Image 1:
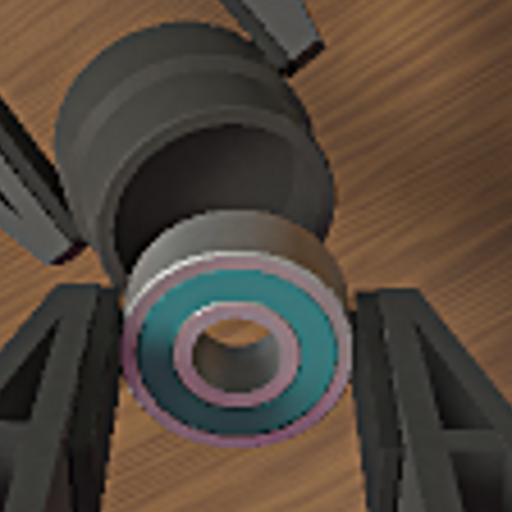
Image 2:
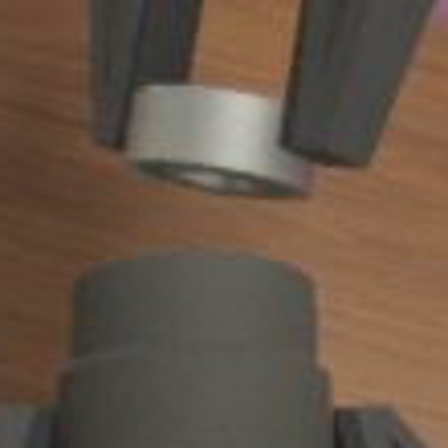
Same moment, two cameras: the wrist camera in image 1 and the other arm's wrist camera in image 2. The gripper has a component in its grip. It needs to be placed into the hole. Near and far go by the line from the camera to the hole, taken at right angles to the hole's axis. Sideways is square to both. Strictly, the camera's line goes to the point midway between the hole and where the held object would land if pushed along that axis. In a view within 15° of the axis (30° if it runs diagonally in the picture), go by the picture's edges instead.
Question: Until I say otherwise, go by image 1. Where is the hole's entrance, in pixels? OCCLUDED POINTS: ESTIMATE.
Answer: (218, 220)

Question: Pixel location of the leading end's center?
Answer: (237, 309)

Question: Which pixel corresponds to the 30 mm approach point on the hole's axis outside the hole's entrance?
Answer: (300, 377)

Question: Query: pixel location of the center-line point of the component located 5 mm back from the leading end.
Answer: (237, 334)

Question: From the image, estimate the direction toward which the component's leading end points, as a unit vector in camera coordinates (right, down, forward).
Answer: [-0.01, -0.44, 0.90]

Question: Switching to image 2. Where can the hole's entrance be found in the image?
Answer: (194, 288)

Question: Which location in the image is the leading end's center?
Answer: (217, 181)

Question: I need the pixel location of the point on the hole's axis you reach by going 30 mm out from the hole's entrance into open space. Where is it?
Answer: (193, 68)

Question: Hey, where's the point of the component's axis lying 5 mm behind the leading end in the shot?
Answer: (223, 143)

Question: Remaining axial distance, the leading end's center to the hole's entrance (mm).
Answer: 14.3 mm

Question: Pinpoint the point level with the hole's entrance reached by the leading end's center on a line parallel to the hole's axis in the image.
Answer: (218, 289)

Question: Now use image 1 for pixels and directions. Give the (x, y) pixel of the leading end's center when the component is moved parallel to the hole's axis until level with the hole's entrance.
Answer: (203, 240)

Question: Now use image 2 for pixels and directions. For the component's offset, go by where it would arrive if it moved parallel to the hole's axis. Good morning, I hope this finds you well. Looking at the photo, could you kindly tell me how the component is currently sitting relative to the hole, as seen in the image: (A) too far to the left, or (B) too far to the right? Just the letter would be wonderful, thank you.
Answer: B

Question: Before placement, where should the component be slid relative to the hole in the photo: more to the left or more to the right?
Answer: It should be slid more to the left.

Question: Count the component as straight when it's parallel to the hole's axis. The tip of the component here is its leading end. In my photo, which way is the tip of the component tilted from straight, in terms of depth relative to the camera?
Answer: Away from the camera

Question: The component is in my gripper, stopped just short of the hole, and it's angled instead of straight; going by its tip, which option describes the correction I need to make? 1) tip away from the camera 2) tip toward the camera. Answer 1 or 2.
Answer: 2

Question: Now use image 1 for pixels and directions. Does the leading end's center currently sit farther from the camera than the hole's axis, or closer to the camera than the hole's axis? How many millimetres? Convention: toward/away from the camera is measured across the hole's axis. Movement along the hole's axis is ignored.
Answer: Farther, 1.6 mm

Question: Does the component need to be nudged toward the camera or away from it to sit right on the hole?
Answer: Toward it

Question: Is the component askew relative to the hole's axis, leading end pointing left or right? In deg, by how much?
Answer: Right, 14°

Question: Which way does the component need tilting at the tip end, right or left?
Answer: Left
